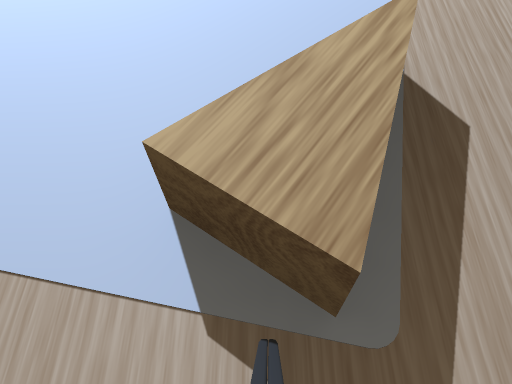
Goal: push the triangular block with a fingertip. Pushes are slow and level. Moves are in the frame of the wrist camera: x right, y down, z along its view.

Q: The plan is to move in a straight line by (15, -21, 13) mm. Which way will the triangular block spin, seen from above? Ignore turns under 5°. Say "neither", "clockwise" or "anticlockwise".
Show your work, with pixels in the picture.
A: The push goes from (268, 344) to (316, 260).
In the picture, it goes mostly up.
The center of mass is at (311, 147). Projected to the push's height, it's at (307, 168).
The push's line passes right of the center of mass.
Pushing up, right of the center of mass, turns it counterclockwise.
Answer: anticlockwise
